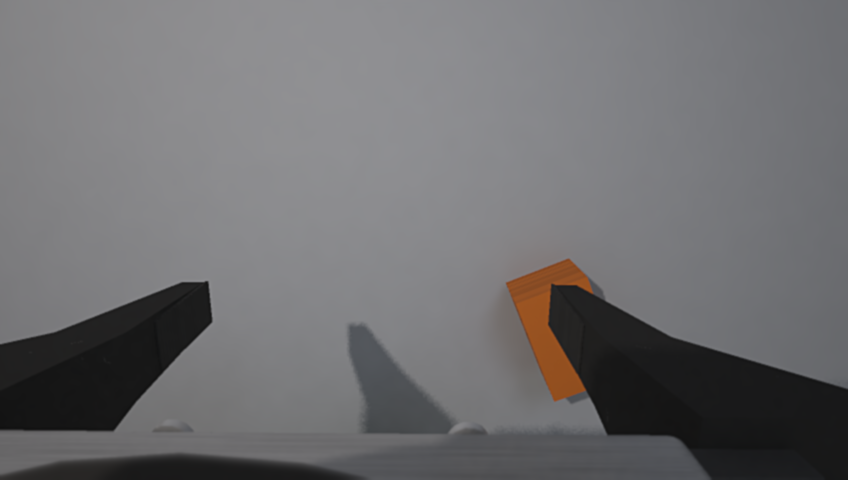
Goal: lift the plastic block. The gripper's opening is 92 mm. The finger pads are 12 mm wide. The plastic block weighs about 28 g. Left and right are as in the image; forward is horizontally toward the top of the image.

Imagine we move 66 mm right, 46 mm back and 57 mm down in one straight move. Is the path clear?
Yes.

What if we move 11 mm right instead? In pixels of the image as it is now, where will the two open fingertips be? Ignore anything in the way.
(250, 301) and (588, 304)

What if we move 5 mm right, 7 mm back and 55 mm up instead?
(108, 460) and (657, 465)

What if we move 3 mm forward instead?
(209, 289) and (550, 292)

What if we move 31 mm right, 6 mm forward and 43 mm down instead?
(347, 240) and (608, 242)

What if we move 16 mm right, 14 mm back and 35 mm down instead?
(303, 301) and (568, 303)

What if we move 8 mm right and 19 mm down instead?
(263, 279) and (561, 281)

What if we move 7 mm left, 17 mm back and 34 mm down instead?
(236, 312) and (501, 315)
